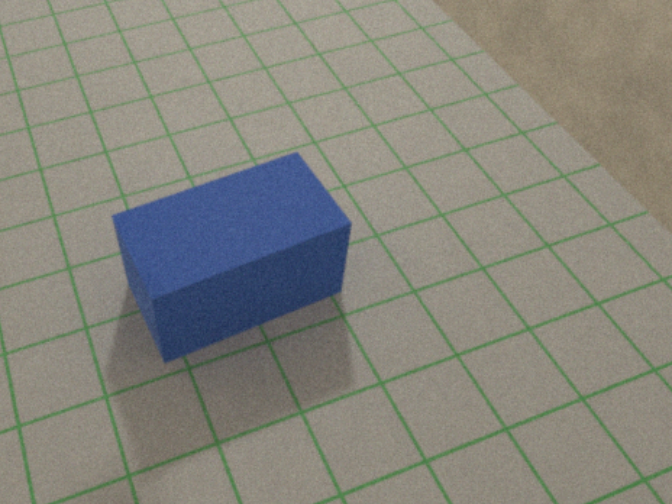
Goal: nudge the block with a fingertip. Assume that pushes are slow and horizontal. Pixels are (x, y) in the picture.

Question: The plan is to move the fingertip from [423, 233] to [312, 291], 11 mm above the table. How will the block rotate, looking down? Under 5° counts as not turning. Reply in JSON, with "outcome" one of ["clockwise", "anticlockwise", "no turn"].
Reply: {"outcome": "clockwise"}

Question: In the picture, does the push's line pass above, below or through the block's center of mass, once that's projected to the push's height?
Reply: Below it

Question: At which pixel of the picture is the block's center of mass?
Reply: [232, 255]

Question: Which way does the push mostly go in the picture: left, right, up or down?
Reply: left
